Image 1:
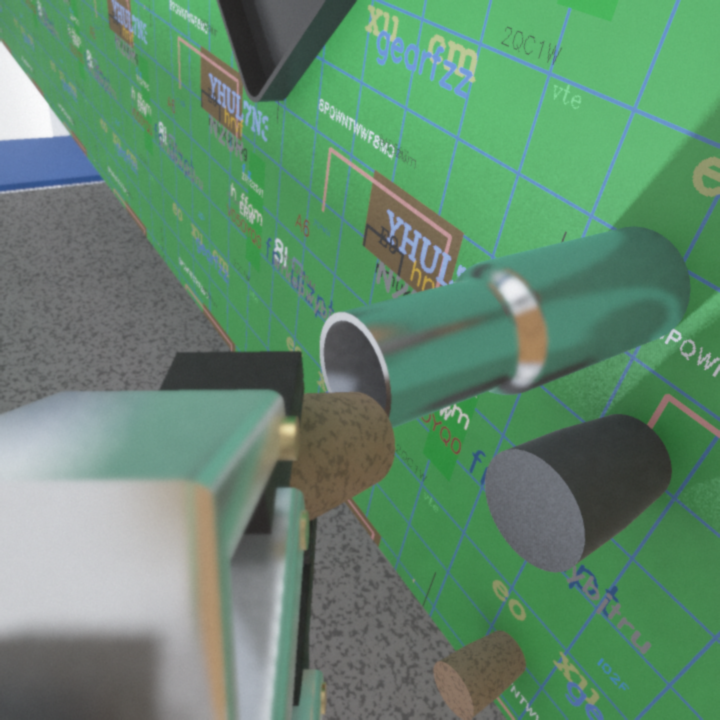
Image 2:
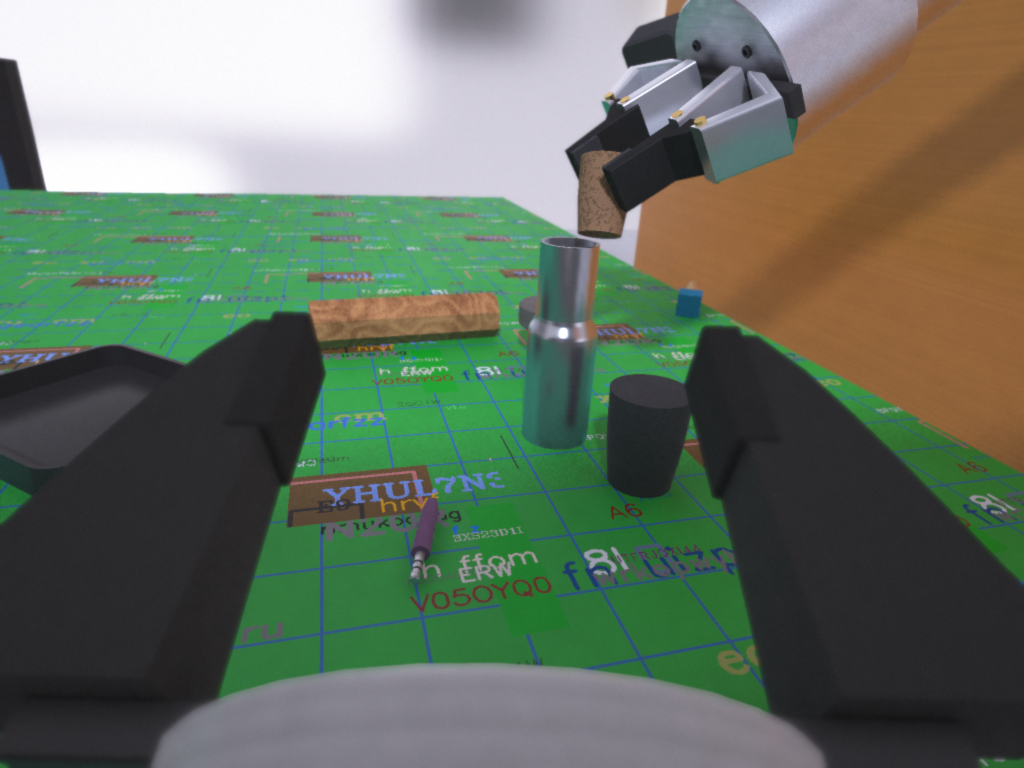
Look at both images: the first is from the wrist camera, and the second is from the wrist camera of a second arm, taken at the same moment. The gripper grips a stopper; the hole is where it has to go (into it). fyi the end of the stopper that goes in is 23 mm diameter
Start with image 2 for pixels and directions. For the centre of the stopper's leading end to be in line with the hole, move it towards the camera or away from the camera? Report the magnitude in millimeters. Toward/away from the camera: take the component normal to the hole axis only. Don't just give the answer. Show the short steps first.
Image 2: leading end at (599, 234), hole at (570, 242)
Image 1: leading end at (357, 438), hole at (352, 374)
Let g be the gap along the axis, d the offset away from image 2's camera, and s the offset to the right in image 2
s ≈ 12.6 mm
In image 2 it looks 4.0 mm out along the axis: 0.98 g + 0.18 d = 4.0
In image 1 it looks 3.1 mm out along the axis: 0.87 g - 0.46 d - 0.17 s = 3.1
Solving: g = 4.6 mm, d = -2.7 mm
Answer: Away, 2.7 mm

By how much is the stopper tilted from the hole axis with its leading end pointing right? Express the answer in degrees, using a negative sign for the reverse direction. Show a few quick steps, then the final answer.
Leading end at (599, 234)
30 mm back along its center line: (607, 166)
If it were straight, that would be at (606, 163)
The difference has a component of 1.7 px right
At about 2.33 px/mm, that's 1.7 / 2.33 = 0.7 mm
Its rear end leans asin(0.7 / 30) = 1° that way, so its leading end points left
Answer: -1

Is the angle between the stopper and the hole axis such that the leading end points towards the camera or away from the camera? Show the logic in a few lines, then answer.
If it were straight, the stopper would be seen about 80° from end-on
It's seen about 100° from end-on
Its rear end leans 100 - 80 = 20° away from the camera, so its leading end points towards the camera
Answer: Towards
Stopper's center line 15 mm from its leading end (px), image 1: (304, 454)
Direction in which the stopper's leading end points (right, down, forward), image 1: [0.65, -0.09, 0.75]
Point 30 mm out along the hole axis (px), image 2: (576, 172)
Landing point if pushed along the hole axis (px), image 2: (598, 245)
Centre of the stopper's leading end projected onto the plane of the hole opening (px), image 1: (375, 431)

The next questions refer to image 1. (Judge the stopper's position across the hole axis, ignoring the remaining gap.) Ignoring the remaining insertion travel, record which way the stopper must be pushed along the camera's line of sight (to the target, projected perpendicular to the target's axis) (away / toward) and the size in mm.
Away, 1.1 mm

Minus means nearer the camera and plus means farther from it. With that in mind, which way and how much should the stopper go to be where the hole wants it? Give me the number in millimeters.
+1.1 mm
